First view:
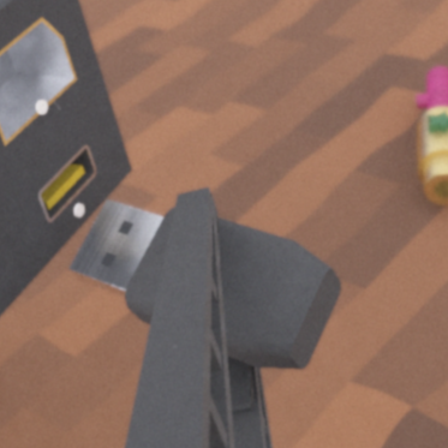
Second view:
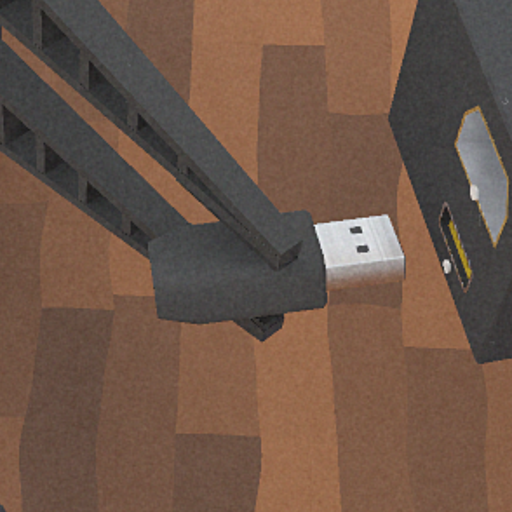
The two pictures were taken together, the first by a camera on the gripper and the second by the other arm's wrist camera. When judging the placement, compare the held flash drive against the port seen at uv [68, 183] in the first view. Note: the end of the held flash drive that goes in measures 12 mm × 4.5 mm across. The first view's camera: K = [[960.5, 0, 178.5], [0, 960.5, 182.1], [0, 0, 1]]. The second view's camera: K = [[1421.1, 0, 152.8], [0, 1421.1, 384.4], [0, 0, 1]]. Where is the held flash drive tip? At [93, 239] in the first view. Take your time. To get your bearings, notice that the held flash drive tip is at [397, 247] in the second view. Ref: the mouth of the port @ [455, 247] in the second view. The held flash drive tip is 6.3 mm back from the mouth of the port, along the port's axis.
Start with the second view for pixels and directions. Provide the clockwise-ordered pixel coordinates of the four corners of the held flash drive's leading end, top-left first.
[388, 213], [405, 256], [405, 281], [389, 238]
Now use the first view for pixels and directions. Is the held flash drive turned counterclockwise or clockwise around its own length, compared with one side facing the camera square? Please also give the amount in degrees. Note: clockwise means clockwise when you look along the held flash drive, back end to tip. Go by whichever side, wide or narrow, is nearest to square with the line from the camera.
15° clockwise
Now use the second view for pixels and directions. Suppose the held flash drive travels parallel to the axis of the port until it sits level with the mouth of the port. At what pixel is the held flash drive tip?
[437, 240]
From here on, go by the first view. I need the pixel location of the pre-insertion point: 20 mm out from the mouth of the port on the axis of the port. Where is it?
[180, 199]
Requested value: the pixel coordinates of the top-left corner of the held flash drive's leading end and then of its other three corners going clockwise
[106, 198], [119, 212], [81, 281], [66, 268]
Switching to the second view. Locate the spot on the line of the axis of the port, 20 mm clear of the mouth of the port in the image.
[322, 270]
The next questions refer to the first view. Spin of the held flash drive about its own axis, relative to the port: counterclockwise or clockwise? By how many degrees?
24° counterclockwise
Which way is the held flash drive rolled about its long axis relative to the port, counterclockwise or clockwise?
counterclockwise
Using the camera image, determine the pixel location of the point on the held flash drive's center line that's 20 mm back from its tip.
[205, 279]
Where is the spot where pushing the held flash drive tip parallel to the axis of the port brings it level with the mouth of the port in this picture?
[60, 233]
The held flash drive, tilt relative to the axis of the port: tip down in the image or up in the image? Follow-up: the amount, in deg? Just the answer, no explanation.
7° up
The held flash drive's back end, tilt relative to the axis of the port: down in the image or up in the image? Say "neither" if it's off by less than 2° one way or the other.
down
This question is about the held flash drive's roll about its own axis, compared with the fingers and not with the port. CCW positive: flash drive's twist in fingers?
+21°
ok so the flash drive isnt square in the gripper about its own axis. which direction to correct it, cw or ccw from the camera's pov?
cw
